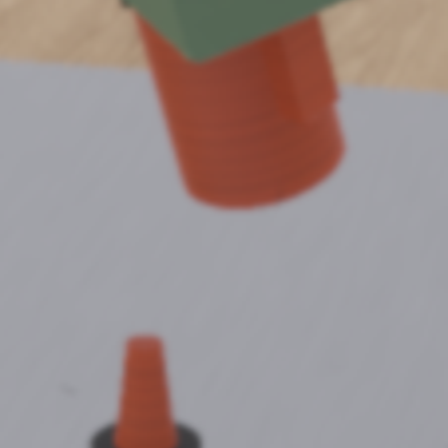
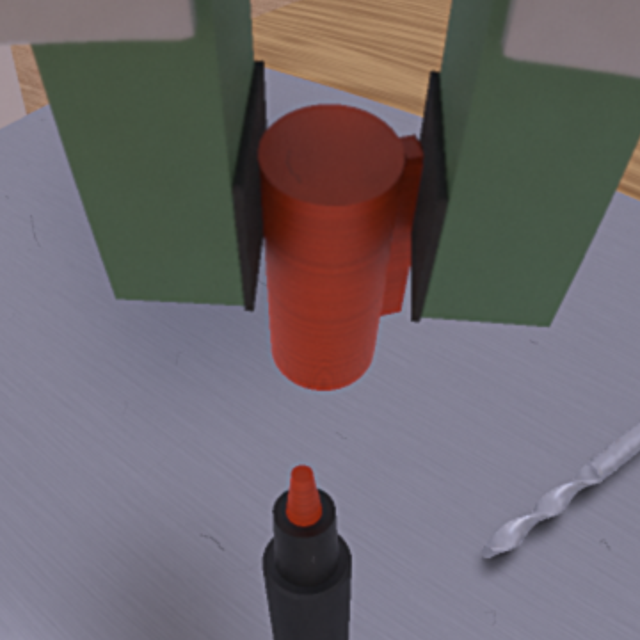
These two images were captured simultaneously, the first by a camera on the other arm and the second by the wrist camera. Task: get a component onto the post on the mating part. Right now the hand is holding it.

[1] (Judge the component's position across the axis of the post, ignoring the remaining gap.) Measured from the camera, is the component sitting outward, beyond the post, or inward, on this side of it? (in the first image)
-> Outward
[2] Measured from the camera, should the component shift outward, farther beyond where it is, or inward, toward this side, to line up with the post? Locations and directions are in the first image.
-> Inward
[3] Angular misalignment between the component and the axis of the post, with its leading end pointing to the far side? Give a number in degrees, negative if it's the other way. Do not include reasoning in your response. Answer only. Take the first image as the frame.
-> 9.2
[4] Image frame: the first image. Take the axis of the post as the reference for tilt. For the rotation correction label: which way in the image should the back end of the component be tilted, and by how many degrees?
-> Right, 13.5°
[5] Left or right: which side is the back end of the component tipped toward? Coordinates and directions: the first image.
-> Left
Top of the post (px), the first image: [144, 342]
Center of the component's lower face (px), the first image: [264, 165]
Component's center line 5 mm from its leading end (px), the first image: [248, 108]
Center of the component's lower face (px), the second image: [322, 346]
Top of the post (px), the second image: [302, 473]
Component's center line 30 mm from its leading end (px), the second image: [330, 170]
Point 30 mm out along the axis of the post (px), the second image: [291, 283]
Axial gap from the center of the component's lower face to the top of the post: 13.6 mm
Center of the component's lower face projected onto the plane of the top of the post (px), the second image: [324, 421]
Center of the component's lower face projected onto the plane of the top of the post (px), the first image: [264, 335]
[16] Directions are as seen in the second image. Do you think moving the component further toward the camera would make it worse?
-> No
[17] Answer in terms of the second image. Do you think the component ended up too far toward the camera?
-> No
